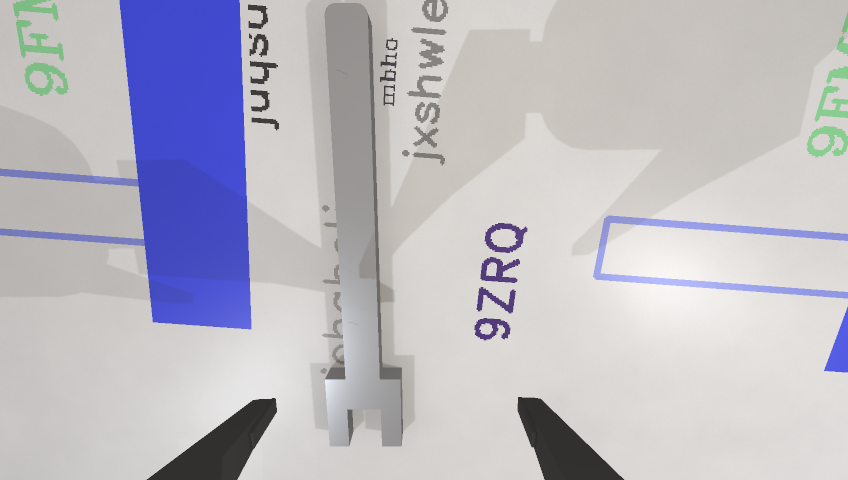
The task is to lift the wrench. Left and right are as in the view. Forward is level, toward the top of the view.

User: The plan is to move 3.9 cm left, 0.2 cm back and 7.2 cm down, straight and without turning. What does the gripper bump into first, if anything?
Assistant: The table
